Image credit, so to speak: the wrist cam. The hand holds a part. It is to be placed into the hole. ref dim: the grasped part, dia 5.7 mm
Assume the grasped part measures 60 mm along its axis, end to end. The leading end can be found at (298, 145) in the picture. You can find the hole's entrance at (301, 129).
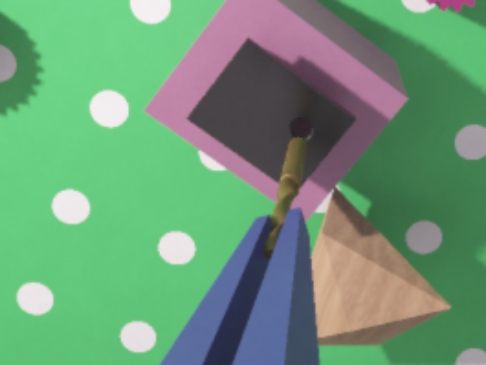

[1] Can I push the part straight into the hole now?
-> Yes. It's lined up and straight, so slide it straight in.

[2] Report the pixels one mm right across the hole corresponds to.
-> 3.1

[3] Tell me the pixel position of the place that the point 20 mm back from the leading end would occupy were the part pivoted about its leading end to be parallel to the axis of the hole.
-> (293, 173)

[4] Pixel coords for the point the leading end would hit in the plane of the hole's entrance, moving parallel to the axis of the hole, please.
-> (300, 129)

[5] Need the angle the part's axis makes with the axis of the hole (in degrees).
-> 1
